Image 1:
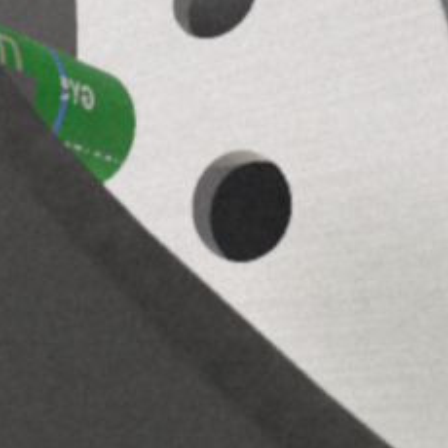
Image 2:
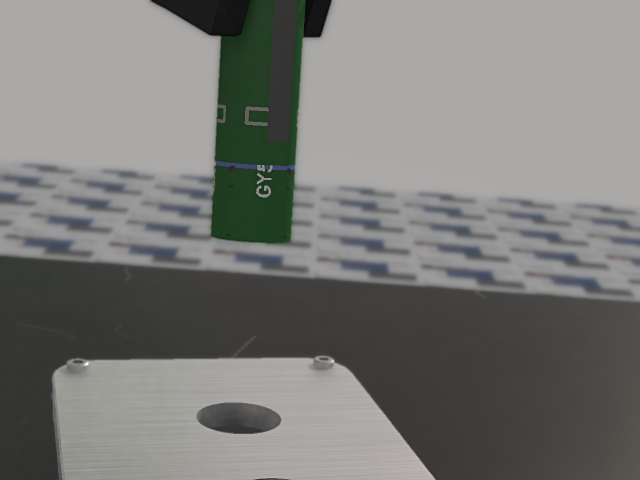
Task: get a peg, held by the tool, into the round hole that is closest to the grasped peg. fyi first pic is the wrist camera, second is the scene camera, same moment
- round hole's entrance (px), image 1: (239, 204)
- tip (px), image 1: (87, 127)
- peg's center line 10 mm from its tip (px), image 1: (37, 109)
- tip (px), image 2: (250, 237)
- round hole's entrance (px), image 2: (238, 417)
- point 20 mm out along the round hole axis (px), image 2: (244, 321)
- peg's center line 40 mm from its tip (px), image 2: (262, 27)
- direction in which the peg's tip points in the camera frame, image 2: [-0.06, 0.99, 0.12]
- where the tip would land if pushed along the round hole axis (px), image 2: (240, 416)
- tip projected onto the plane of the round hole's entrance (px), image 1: (238, 210)
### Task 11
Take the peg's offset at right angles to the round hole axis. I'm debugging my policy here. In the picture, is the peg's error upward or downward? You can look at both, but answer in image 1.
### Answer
Downward
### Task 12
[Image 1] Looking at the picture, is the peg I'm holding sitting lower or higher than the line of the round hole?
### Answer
lower
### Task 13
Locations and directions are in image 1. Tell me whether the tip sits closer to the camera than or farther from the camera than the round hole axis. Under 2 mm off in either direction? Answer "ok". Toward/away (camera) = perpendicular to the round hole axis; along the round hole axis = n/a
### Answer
ok
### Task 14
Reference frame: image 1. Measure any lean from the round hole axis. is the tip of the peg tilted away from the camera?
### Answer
yes
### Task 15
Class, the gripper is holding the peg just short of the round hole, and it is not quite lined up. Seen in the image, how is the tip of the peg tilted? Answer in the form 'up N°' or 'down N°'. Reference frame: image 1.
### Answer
up 6°
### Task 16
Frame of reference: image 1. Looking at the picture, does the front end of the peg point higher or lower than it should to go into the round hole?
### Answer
higher
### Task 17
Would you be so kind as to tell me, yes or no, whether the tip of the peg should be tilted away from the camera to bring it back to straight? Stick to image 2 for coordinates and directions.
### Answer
Yes
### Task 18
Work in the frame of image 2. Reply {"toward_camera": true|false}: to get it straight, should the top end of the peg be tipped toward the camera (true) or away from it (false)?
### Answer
{"toward_camera": true}
